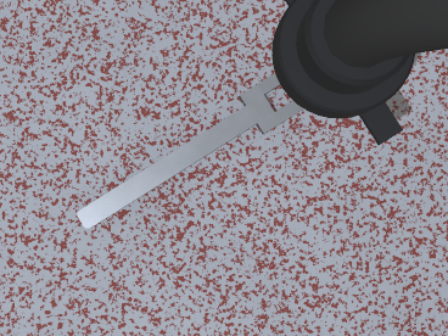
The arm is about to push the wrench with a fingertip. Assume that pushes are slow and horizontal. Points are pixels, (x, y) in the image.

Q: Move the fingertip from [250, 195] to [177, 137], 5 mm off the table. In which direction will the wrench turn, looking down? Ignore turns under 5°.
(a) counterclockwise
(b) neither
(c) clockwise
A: b
